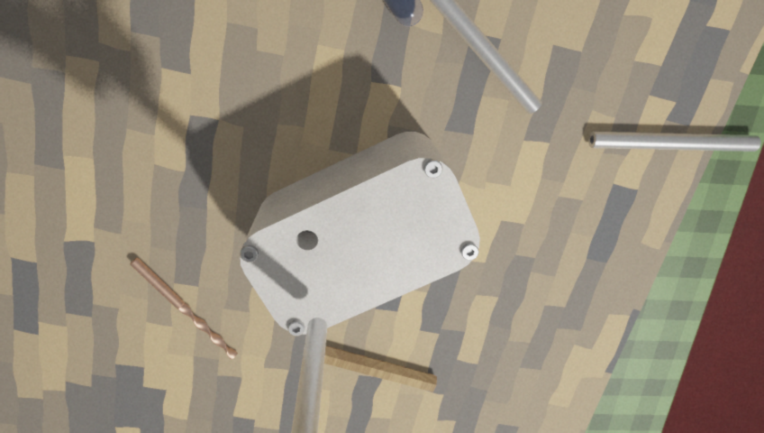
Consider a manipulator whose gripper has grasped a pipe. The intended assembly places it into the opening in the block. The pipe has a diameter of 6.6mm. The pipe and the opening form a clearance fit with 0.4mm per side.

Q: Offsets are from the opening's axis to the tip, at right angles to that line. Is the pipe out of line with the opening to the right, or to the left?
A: right
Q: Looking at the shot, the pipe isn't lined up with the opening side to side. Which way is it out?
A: Right
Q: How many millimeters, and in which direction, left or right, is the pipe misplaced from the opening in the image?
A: 7.1 mm, right
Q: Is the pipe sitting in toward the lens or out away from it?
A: out
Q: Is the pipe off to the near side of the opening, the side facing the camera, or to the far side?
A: far
